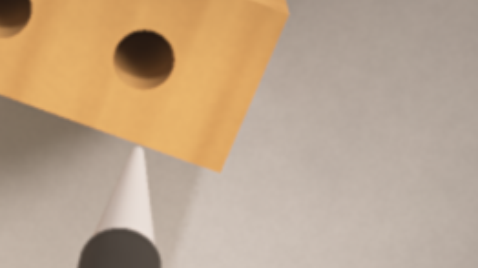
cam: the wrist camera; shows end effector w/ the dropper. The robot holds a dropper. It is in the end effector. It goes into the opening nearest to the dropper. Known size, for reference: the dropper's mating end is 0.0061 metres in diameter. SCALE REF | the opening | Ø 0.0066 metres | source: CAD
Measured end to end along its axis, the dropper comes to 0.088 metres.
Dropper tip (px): (137, 152)
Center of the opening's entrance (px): (143, 60)
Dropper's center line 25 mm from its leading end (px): (121, 259)
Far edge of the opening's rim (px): (143, 89)
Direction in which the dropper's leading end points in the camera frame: [0.10, -0.52, 0.85]
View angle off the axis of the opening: 17 deg
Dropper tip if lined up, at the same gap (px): (143, 129)
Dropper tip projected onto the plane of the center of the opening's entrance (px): (138, 81)
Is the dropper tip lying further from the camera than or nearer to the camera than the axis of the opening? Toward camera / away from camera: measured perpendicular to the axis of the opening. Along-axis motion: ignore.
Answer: Further
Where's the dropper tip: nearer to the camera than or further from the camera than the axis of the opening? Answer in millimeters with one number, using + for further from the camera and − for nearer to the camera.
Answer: 2.3
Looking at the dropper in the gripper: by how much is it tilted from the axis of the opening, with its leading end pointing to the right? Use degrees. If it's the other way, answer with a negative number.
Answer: 3
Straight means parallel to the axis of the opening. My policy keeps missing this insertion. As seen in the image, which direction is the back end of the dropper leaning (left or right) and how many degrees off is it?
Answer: Left, 3 degrees
